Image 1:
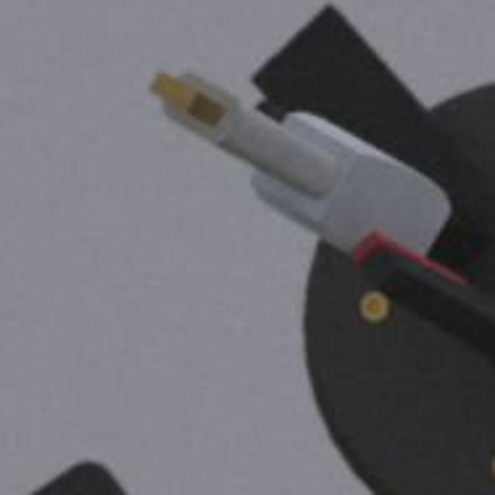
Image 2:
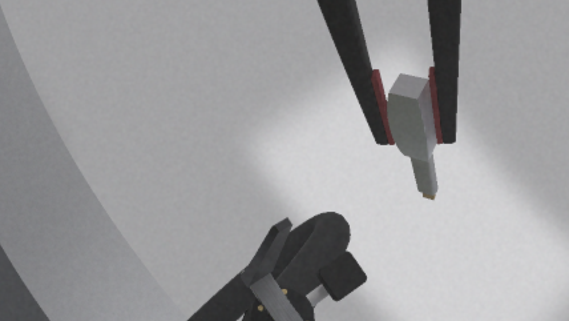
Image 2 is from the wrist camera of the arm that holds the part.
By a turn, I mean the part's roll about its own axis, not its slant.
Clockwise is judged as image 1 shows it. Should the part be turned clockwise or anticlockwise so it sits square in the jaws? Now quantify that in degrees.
clockwise, 18°
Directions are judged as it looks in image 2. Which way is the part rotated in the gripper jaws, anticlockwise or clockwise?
clockwise
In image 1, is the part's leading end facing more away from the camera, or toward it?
toward
